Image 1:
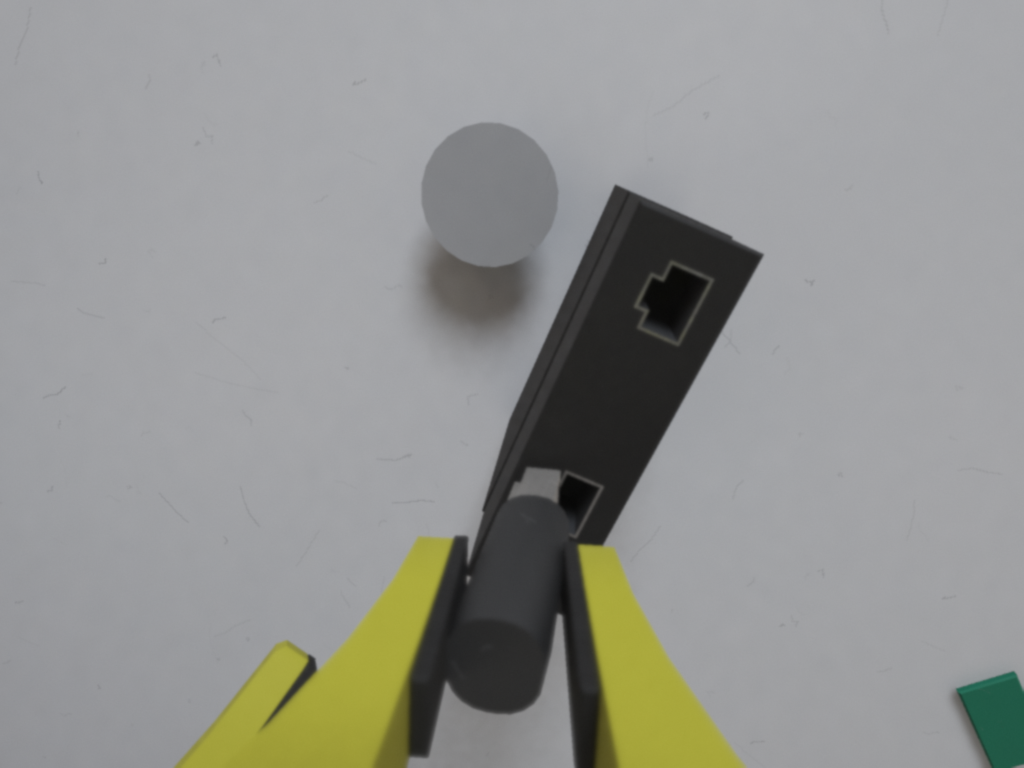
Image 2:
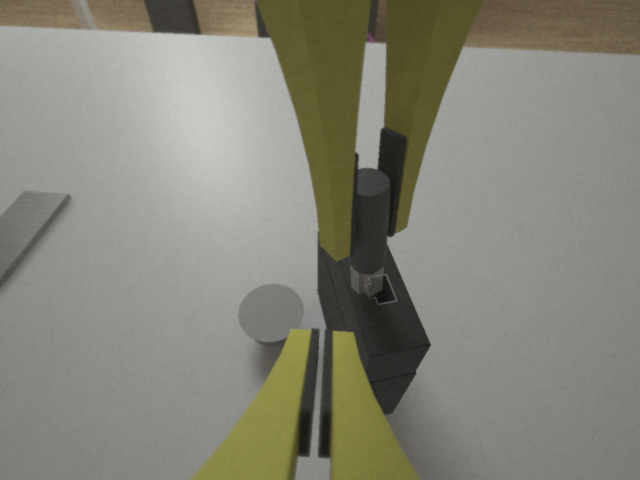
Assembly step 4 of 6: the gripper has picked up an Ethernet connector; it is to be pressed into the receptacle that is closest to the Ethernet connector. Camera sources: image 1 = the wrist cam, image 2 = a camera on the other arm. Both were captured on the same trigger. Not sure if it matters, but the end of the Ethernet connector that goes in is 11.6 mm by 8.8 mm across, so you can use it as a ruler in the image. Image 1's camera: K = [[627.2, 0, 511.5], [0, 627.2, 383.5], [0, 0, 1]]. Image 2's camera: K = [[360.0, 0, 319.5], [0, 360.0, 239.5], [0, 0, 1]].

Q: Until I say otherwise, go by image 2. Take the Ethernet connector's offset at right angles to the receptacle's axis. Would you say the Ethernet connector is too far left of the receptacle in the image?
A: Yes
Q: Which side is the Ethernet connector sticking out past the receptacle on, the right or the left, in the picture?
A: left
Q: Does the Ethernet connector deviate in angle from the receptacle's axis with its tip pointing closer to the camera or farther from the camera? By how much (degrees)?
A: 1.4° closer
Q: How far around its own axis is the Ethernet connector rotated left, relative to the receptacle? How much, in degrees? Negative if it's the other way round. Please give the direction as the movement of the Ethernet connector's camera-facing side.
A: -20.7
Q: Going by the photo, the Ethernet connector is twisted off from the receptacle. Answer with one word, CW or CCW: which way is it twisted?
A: CCW
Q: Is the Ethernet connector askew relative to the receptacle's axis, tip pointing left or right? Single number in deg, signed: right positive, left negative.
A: 6.2
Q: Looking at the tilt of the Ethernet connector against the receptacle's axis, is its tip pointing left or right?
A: Right
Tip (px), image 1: (542, 496)
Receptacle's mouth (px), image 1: (571, 504)
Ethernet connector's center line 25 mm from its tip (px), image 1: (524, 558)
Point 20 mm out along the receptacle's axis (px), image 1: (568, 562)
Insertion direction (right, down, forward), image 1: [0.11, -0.32, 0.94]
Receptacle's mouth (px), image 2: (382, 289)
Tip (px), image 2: (366, 284)
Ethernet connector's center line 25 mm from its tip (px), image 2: (366, 241)
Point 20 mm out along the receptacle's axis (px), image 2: (389, 259)
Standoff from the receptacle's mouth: 3.8 mm
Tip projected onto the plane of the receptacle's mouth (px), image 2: (365, 289)
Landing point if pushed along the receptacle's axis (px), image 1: (543, 487)
